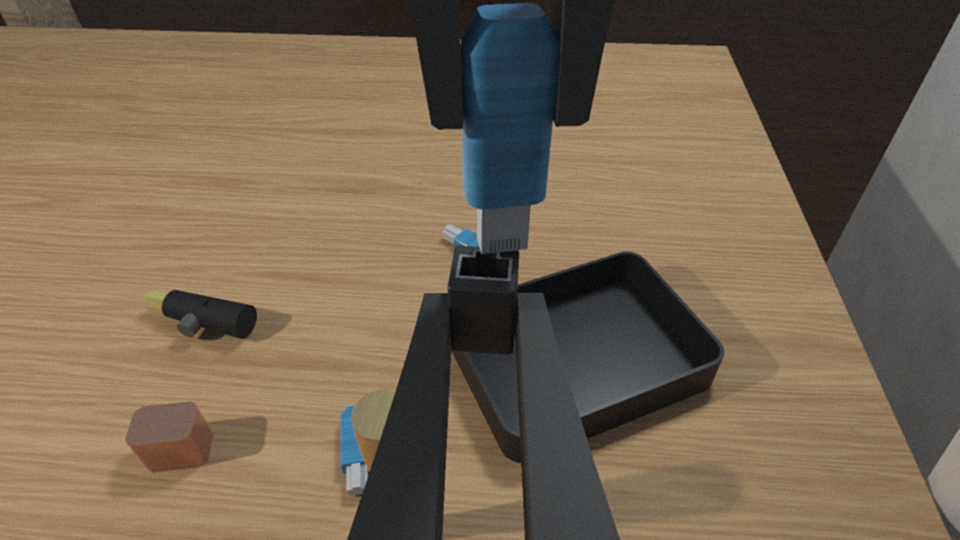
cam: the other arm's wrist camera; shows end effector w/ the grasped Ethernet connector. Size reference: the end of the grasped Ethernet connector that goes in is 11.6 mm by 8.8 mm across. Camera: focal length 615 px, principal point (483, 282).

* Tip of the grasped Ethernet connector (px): (501, 243)
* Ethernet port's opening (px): (484, 267)
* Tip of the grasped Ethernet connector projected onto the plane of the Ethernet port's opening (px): (501, 250)
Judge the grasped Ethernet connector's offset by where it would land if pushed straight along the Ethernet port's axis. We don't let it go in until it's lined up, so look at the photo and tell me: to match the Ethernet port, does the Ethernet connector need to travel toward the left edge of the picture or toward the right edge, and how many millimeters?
Toward the left edge, 4.3 mm
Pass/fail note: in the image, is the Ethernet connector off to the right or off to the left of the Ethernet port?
Off to the right
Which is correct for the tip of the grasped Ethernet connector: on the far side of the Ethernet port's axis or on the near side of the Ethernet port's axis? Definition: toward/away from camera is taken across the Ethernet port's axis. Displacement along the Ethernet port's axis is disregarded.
Far side
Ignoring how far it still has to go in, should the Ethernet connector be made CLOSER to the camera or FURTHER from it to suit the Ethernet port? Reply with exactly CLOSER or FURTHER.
CLOSER
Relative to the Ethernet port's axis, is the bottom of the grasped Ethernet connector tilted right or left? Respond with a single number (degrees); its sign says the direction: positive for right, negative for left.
-0.8
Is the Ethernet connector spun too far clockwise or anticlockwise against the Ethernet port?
anticlockwise
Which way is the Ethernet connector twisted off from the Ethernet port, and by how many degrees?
Counterclockwise, 15.7°
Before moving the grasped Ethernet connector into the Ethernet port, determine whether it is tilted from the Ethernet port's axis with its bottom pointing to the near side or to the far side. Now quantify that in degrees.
Near side, 3.4°
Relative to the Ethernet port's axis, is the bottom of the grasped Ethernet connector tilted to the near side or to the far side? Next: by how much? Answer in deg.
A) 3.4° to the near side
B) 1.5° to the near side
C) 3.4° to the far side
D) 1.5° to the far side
A
